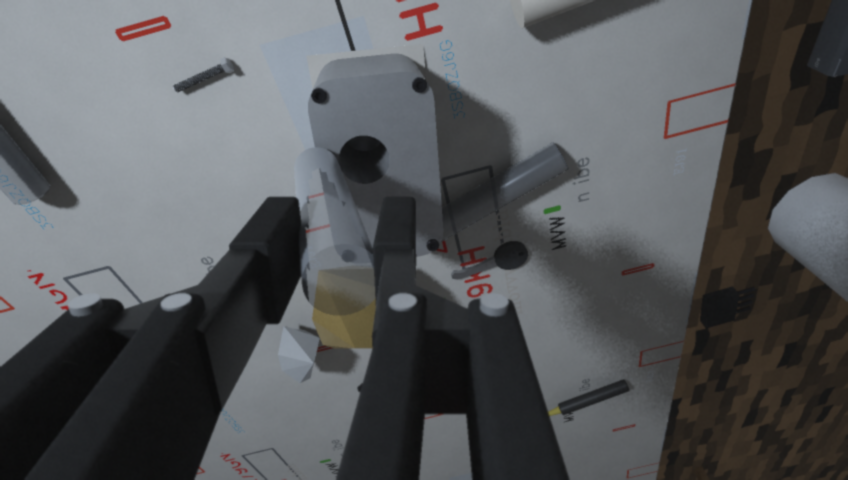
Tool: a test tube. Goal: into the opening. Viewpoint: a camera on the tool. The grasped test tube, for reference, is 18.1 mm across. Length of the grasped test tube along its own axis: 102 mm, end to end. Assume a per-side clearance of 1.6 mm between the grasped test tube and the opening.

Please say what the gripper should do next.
Tilt the test tube's tail end 7 degrees to the left and 6 degrees away from the viewer, pivoting on its tip. Move the test tube 18.9 mm to the right and 5.3 mm toward the viewer. Then push it straight in.
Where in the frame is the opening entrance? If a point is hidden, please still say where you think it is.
[364, 160]
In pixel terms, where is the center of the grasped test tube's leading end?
[316, 168]
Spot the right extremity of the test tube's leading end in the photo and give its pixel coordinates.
[336, 170]
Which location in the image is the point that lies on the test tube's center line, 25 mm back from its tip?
[320, 185]
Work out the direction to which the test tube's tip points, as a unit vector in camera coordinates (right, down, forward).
[-0.25, -0.38, 0.89]
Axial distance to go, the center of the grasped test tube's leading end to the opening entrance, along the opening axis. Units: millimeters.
2.8 mm
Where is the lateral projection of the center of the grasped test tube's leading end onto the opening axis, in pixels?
[364, 162]
